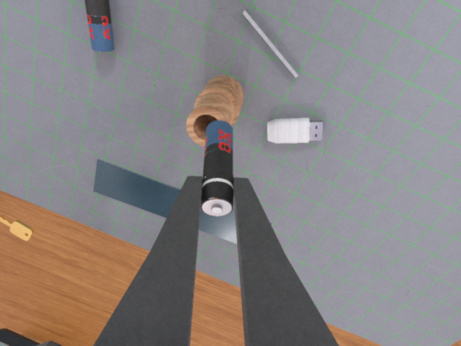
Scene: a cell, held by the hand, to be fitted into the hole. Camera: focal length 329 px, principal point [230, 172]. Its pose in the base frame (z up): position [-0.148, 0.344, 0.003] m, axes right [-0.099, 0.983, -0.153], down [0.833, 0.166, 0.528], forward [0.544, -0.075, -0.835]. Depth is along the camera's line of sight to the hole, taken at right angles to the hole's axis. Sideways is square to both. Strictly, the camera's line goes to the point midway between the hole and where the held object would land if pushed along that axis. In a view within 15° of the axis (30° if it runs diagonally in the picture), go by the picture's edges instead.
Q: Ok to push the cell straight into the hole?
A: No. Swing the cell's back end 15 degrees left and 13 degrees towards the camera, pivoting on its tip. Move the cell 6.6 mm left and 7.1 mm away from the camera. Then push it straight in.

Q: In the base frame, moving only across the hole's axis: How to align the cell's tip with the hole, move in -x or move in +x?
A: +x

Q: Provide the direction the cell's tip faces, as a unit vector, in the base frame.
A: [-0.28, -0.17, -0.94]

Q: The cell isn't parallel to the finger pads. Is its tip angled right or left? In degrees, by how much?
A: Right, 1 degree

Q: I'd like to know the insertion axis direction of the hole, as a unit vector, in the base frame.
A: [0.00, 0.00, -1.00]
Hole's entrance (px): [207, 128]
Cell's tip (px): [219, 130]
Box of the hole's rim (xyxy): [193, 114, 221, 141]
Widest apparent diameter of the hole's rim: 29 px
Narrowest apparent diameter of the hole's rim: 25 px
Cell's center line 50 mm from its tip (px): [216, 207]
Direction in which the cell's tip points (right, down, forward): [0.00, -0.76, 0.65]
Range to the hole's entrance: 18.9 cm
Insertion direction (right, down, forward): [0.15, -0.53, 0.84]
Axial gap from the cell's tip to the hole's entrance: 9.6 mm
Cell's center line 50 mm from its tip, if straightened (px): [197, 181]
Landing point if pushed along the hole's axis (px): [222, 122]
